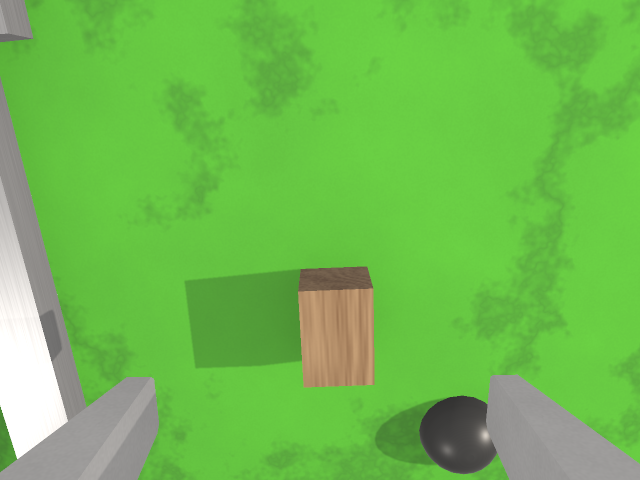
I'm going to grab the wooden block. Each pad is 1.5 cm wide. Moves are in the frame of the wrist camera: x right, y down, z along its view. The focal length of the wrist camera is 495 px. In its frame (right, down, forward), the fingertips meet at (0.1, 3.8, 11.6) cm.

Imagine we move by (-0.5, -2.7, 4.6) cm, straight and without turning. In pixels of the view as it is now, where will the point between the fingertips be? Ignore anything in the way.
(306, 271)

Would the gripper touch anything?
No.
